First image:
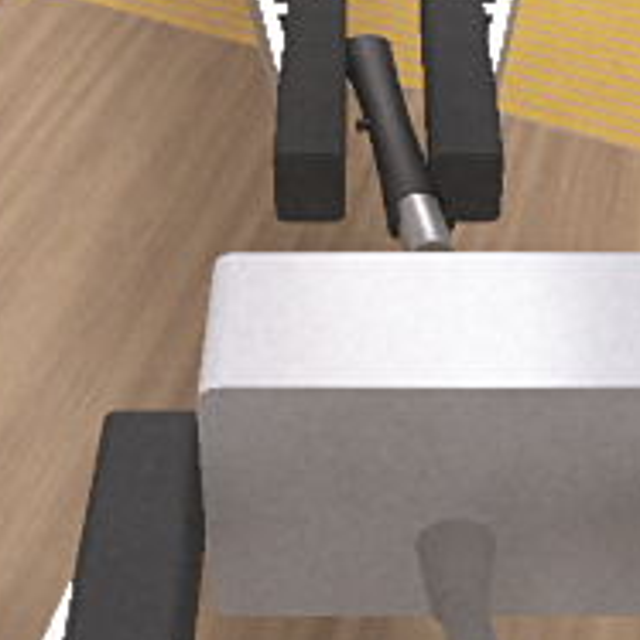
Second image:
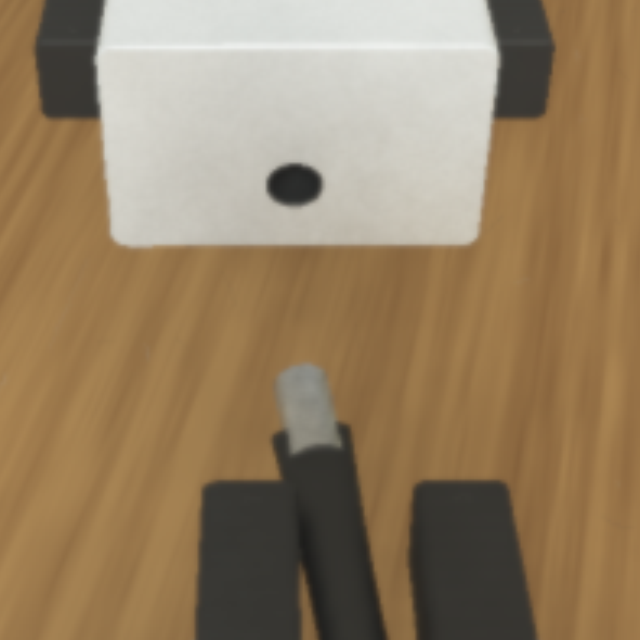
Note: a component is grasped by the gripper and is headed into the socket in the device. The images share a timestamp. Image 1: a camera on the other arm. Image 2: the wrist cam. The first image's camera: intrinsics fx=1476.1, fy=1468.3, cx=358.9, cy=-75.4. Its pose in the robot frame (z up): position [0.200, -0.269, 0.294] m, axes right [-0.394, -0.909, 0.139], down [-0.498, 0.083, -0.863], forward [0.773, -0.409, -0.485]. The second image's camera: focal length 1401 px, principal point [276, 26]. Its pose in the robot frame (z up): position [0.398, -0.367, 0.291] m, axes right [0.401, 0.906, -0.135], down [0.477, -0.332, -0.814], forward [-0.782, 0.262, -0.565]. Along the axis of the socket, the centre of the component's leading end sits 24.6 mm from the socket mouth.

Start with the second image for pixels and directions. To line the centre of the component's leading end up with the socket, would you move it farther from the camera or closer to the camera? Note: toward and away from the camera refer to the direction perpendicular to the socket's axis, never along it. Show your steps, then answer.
The second image: tip at [300, 381], socket at [294, 185]
The first image: tip at [432, 260], socket at [445, 404]
Let g be the gap along the axis, d the offset away from the second image's camera, and s the offset to the right in the second image
s ≈ 0.0 mm
In the second image it looks 19.3 mm out along the axis: 0.66 g + 0.75 d = 19.3
In the first image it looks 15.3 mm out along the axis: 0.74 g - 0.67 d + 0.07 s = 15.3
Solving: g = 24.5 mm, d = 4.2 mm
=> Closer

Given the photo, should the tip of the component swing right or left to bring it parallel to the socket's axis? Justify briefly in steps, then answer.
Tip at [300, 381]
20 mm back along its center line: [338, 567]
If it were straight, that would be at [305, 558]
The difference has a component of 33.1 px right
At about 11.29 px/mm, that's 33.1 / 11.29 = 2.9 mm
Its back end leans asin(2.9 / 20) = 8° that way, so its tip points left
=> Right

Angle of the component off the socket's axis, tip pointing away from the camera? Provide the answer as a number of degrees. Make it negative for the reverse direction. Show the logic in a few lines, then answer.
If it were straight, the component would be seen about 49° from end-on
It's seen about 55° from end-on
Its back end leans 55 - 49 = 6° farther from the camera, so its tip points closer to the camera
=> -6
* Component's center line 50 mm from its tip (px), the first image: [364, 46]
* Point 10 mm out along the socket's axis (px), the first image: [440, 328]
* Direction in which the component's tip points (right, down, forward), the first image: [0.15, 0.41, -0.90]
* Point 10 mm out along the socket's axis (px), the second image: [296, 248]
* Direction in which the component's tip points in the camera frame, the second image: [-0.16, -0.63, 0.76]
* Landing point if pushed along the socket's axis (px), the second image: [295, 212]
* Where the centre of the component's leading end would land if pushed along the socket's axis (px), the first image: [443, 434]

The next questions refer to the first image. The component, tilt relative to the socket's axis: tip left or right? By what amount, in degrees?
Right, 9°

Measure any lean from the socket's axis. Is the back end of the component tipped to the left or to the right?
left

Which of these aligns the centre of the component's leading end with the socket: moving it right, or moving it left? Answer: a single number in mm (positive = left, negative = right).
-0.4

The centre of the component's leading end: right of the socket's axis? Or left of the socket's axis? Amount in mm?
Left, 0.4 mm
